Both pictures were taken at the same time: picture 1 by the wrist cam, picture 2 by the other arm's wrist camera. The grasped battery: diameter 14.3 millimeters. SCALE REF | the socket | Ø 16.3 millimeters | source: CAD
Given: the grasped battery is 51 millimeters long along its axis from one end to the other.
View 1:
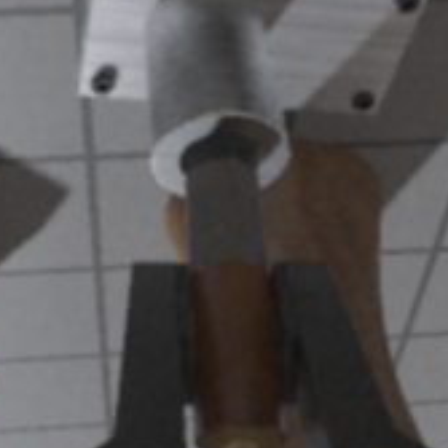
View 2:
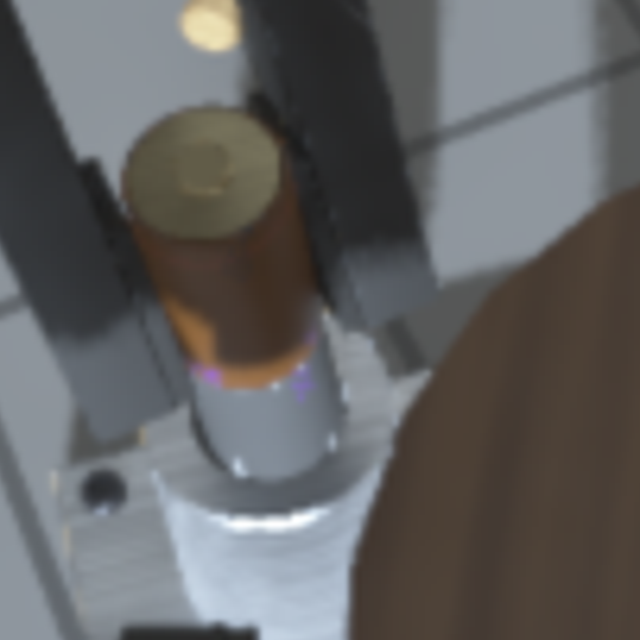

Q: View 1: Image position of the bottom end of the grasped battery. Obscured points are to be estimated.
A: (221,179)
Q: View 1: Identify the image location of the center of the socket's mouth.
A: (220,160)
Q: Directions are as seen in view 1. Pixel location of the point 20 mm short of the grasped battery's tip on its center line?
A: (227,271)
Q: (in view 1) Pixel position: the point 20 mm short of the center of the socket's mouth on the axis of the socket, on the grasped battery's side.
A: (232,248)
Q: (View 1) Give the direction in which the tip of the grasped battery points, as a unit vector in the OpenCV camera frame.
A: [-0.03, -0.71, 0.71]
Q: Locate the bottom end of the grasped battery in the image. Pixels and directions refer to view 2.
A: (275,417)
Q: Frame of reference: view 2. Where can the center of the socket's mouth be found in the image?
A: (268,409)
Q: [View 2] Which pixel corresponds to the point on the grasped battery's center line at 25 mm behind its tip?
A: (243,307)
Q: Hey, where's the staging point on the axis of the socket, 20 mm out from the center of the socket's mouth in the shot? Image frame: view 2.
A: (249,314)
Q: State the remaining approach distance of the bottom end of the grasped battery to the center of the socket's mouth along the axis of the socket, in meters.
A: 0.0026 m
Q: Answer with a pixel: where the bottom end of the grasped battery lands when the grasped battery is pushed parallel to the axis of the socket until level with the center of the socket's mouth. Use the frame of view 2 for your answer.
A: (277,429)
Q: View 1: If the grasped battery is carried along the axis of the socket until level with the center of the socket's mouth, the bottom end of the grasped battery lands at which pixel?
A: (220,168)
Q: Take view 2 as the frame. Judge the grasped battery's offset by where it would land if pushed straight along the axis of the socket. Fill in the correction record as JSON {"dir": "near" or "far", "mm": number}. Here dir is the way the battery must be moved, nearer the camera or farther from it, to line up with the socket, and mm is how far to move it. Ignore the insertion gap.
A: {"dir": "far", "mm": 2.5}
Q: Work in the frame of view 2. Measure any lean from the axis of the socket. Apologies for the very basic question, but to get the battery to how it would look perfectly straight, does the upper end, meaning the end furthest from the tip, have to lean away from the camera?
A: Yes
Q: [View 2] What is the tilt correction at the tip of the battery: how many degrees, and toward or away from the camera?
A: 3° toward the camera
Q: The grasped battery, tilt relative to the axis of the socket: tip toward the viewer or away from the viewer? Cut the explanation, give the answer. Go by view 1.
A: Toward
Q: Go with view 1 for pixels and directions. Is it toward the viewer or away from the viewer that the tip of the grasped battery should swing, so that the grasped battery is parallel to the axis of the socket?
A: Away
